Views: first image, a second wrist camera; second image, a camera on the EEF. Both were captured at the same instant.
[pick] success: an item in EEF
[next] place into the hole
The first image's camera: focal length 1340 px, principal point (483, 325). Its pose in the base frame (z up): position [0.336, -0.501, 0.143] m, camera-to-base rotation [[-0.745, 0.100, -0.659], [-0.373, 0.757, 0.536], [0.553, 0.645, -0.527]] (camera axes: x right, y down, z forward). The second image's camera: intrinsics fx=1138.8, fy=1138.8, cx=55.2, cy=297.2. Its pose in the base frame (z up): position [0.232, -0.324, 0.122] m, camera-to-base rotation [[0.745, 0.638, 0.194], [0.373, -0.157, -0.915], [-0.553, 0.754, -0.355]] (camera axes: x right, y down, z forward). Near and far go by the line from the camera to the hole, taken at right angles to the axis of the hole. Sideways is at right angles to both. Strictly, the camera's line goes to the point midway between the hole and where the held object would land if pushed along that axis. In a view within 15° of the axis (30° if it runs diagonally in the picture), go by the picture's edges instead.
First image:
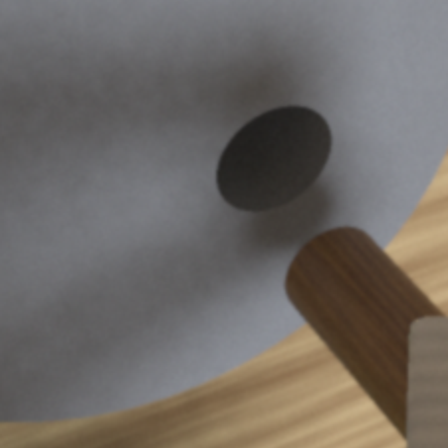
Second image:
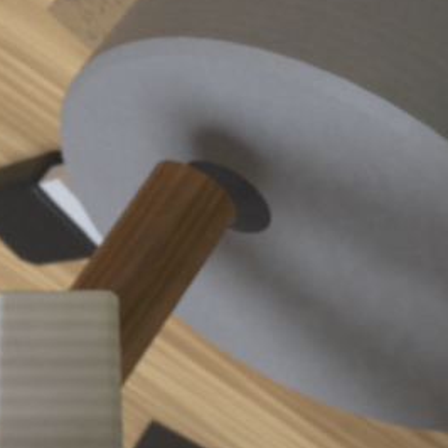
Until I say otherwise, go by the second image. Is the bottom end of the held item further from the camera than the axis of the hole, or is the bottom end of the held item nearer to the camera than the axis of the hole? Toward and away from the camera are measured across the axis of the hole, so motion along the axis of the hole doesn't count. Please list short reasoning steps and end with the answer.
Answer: The second image: tip at (195, 191), hole at (224, 197)
The first image: tip at (331, 270), hole at (275, 160)
Let g be the gap along the axis, d the offset away from the second image's camera, and s the offset to the right in the second image
s ≈ -3.1 mm
In the second image it looks 1.2 mm out along the axis: 0.87 g + 0.5 d + 0.01 s = 1.2
In the first image it looks 11.8 mm out along the axis: 0.73 g - 0.57 d - 0.36 s = 11.8
Solving: g = 7.0 mm, d = -9.8 mm
=> nearer
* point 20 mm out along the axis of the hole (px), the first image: (383, 292)
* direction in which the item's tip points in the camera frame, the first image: [-0.56, -0.57, 0.60]
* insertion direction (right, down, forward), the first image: [-0.55, -0.65, 0.53]
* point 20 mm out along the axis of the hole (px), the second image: (134, 327)
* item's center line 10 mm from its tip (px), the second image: (145, 264)
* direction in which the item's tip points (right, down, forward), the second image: [0.56, -0.79, 0.26]
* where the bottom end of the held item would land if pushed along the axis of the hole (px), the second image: (227, 146)
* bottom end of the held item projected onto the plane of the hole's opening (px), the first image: (297, 227)
